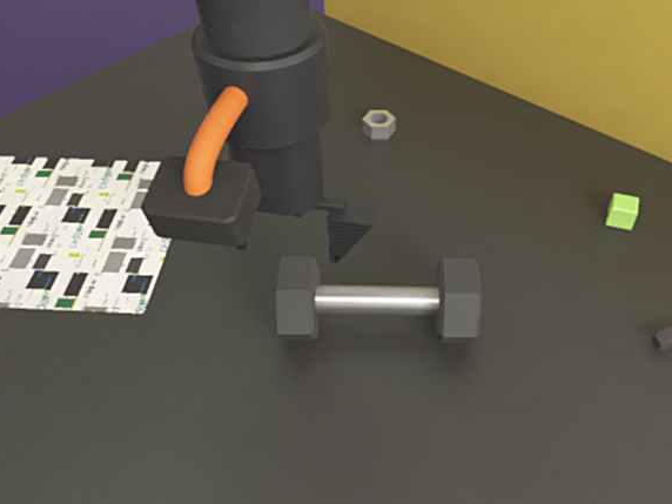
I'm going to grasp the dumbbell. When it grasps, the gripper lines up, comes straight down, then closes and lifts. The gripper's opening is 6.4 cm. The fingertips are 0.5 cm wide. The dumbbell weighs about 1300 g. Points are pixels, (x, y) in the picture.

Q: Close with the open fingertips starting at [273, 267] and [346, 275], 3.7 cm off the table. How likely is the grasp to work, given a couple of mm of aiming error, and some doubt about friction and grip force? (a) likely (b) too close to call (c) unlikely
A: b
